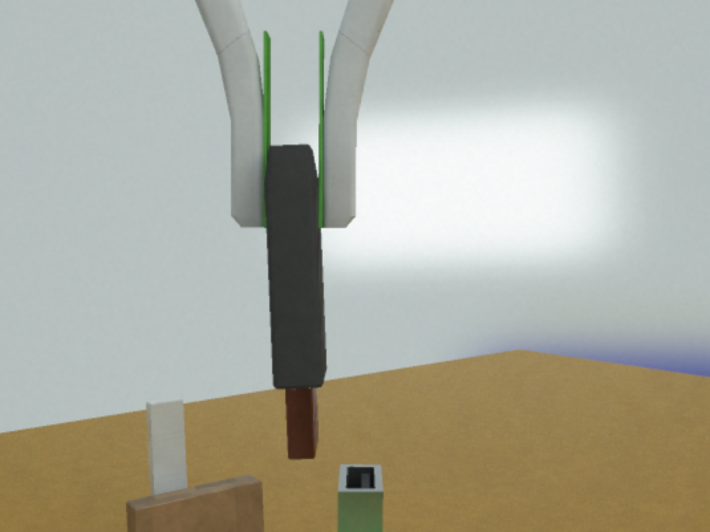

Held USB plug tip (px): (304, 449)
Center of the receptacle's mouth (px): (360, 477)
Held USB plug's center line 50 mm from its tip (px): (292, 158)
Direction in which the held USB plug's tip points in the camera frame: [0.04, 1.00, 0.03]
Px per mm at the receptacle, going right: 5.7
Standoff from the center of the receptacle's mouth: 6.0 mm
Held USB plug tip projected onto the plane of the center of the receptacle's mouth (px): (304, 483)
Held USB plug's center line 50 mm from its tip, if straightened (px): (305, 158)

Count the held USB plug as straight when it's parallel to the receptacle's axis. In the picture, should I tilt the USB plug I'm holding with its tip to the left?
Yes

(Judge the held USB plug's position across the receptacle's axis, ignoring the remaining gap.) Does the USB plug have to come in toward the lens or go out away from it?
out

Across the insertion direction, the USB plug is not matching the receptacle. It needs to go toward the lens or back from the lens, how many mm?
Back from the lens, 3.4 mm.
